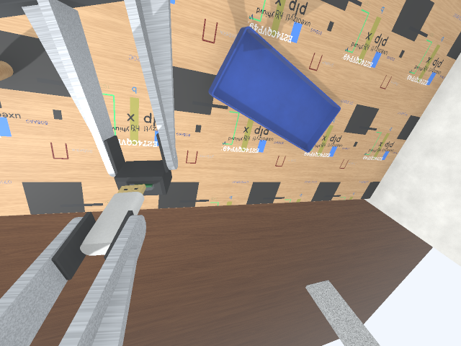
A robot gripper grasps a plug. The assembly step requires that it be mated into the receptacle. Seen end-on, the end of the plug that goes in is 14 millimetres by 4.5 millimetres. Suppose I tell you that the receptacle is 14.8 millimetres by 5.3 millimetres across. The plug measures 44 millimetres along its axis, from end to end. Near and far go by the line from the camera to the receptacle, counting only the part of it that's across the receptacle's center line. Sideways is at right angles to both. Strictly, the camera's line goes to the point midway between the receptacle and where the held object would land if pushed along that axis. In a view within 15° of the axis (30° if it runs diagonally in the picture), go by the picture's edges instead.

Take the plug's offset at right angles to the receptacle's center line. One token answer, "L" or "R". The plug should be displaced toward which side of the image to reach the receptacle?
R
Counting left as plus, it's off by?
3.8 mm
